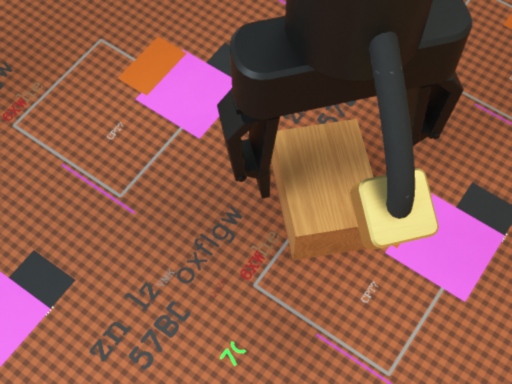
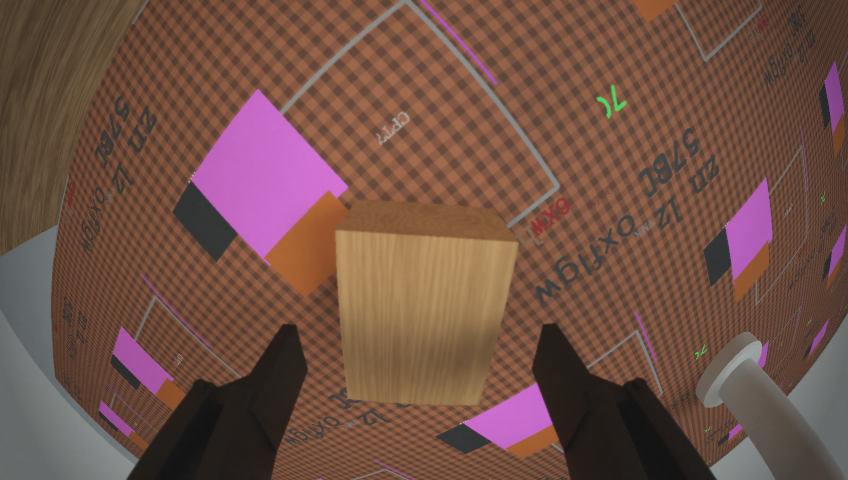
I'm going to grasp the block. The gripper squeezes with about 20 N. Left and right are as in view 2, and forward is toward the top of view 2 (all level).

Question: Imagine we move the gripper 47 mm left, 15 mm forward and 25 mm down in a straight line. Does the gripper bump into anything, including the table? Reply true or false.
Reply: true
